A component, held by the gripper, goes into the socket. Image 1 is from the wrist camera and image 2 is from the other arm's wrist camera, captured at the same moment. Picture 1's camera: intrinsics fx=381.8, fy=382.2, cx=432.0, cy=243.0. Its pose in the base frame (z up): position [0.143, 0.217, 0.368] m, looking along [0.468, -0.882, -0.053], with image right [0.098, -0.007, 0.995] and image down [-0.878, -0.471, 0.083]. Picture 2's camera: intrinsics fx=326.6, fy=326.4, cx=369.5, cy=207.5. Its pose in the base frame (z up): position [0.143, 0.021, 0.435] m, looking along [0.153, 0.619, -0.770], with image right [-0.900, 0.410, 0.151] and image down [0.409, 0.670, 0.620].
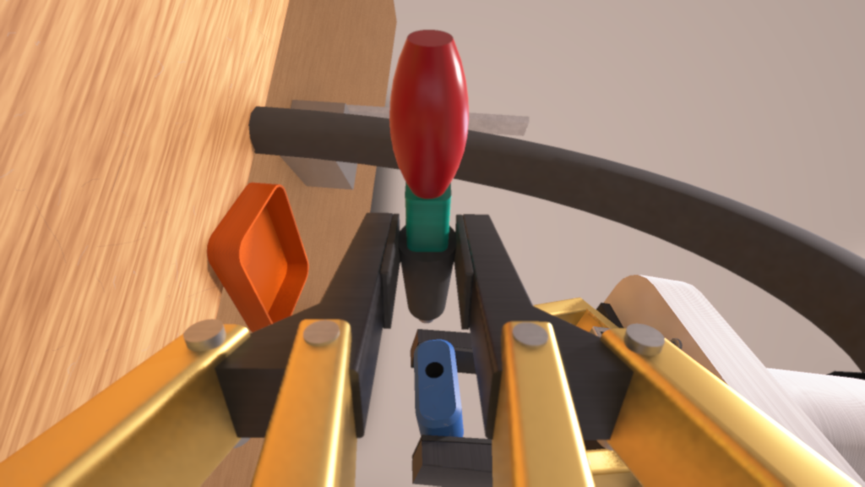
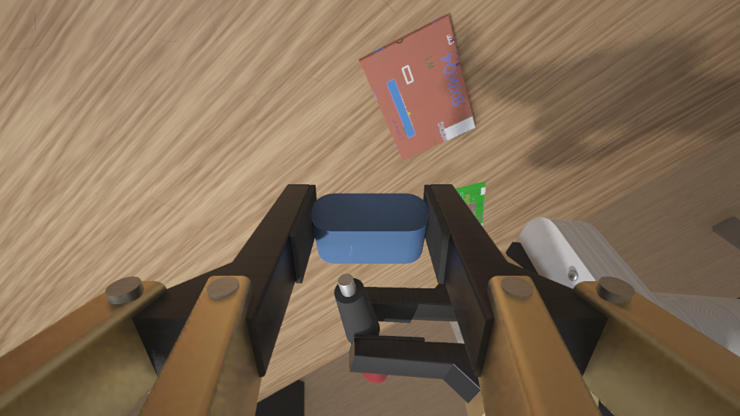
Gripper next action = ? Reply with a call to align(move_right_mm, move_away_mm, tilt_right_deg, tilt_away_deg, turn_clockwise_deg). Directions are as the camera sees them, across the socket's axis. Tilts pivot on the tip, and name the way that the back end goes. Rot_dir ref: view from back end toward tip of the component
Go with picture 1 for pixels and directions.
align(-0.1, -6.1, -5, 10, 0)
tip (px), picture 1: (426, 316)
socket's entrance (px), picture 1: (434, 369)
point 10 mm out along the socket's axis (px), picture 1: (431, 350)
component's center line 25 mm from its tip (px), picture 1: (427, 263)
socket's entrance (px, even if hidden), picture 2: (361, 246)
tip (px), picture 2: (345, 279)
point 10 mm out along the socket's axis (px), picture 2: (362, 265)
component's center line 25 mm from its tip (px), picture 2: (358, 318)
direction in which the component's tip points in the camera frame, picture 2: [-0.16, -0.75, -0.64]
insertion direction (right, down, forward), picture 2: [0.00, -0.69, -0.72]
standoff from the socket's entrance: 19 mm
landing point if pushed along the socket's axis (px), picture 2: (341, 246)
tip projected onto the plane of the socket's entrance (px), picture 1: (432, 354)
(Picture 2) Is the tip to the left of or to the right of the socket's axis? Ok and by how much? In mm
6 mm left
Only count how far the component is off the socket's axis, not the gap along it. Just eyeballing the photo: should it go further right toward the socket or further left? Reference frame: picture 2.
It should go further right.
